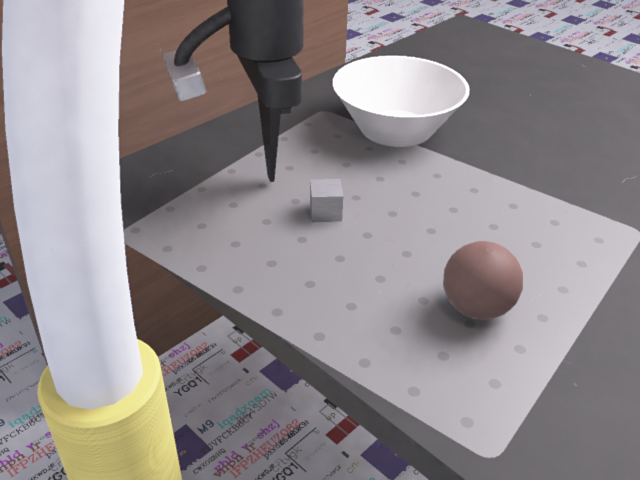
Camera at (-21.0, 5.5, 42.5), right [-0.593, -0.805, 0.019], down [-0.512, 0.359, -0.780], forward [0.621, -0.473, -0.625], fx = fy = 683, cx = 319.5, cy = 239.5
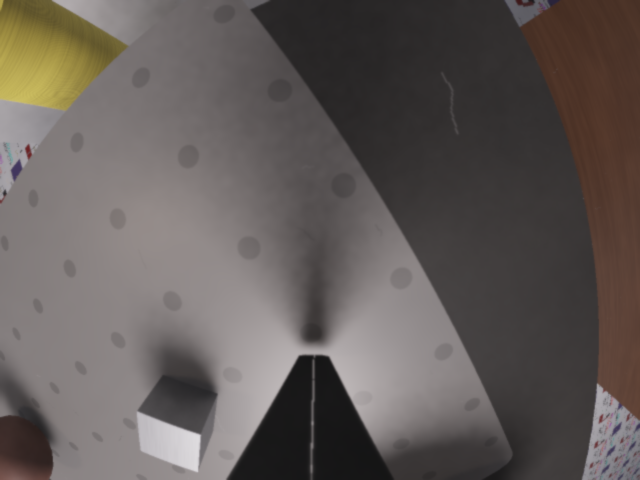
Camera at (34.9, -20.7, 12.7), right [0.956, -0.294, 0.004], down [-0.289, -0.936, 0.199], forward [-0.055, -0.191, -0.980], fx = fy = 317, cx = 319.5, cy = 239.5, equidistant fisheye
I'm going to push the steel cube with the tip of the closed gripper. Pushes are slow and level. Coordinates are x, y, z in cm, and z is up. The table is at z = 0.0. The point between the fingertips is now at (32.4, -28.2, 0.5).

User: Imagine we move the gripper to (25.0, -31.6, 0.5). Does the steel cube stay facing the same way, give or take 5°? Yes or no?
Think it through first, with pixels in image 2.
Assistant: The push goes from (314, 357) to (204, 432).
In image 2, it goes mostly left.
The center of mass is at (178, 423). Projected to the push's height, it's at (185, 410).
The push's line passes below the center of mass.
Pushing left, below the center of mass, turns it clockwise.
Answer: No
